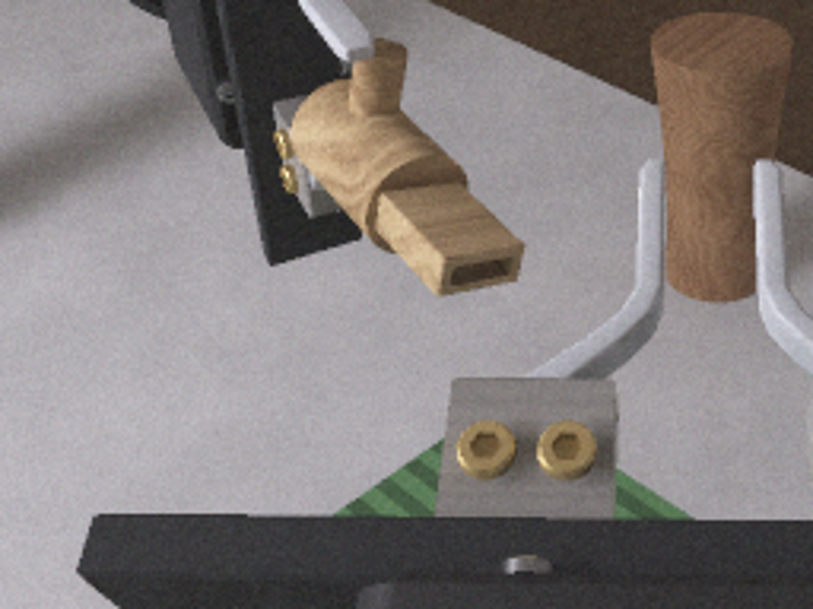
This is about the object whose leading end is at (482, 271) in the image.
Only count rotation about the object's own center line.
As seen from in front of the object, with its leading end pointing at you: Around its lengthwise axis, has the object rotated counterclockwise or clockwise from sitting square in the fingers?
Clockwise

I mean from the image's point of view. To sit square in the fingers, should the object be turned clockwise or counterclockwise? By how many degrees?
Counterclockwise, 14.4 degrees

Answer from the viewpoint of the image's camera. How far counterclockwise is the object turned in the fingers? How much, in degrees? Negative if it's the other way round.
-14.4

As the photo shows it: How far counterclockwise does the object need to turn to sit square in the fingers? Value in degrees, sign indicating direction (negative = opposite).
+14.4
